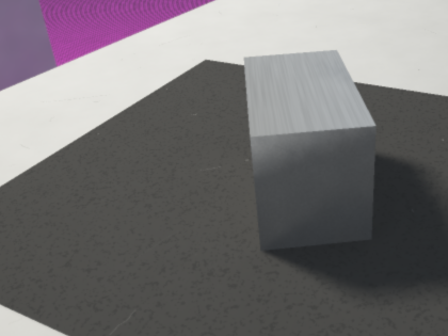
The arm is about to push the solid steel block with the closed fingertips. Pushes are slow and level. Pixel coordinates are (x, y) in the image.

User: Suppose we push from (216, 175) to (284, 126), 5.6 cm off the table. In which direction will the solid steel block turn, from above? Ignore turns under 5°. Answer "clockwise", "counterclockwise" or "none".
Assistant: counterclockwise
